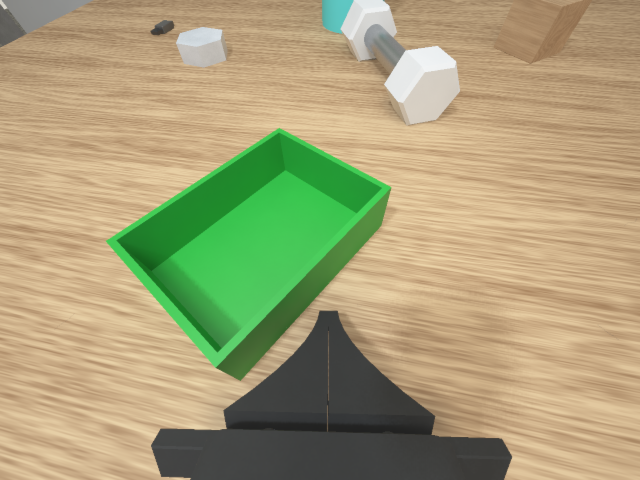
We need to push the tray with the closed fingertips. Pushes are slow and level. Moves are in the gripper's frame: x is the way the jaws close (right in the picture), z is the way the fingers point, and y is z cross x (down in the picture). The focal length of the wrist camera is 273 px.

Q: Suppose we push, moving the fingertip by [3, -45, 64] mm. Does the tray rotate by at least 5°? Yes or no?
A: Yes

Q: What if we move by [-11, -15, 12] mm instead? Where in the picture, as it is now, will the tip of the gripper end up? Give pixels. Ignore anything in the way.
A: [308, 287]
